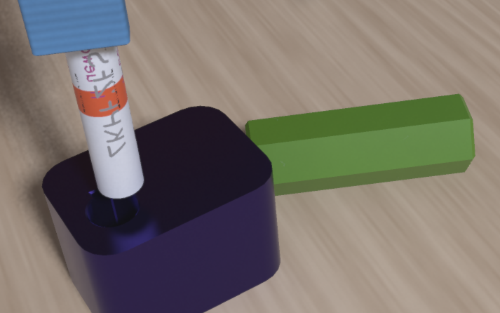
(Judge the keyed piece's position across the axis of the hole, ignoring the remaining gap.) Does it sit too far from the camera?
Yes.
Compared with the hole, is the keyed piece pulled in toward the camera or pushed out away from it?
Pushed out
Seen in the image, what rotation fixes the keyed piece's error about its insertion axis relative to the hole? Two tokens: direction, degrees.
anticlockwise 25
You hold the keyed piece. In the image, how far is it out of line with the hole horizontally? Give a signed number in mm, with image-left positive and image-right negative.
-3.7 mm
